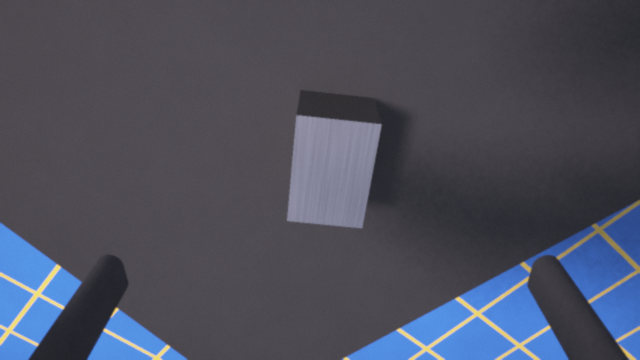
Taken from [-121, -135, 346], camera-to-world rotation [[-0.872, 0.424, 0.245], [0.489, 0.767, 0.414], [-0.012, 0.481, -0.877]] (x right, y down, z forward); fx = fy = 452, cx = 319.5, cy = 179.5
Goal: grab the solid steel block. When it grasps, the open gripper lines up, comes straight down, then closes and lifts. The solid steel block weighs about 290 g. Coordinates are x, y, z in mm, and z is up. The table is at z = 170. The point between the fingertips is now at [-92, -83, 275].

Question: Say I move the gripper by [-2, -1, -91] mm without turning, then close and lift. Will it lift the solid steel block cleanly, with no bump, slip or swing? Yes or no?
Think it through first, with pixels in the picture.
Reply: Open fingertips: [222, 108] and [437, 107]
Their height above the table: 14 mm
Way in: clear.
The fingers overlap it by 15 mm from their tips.
Width at the pads: 29 mm
Once gripped, the pads press on it head-on.
Weight: about 290 g
Center of mass: [331, 158], 21 mm horizontally from the middle of where it's gripped
The pads can hold that.
Answer: Yes
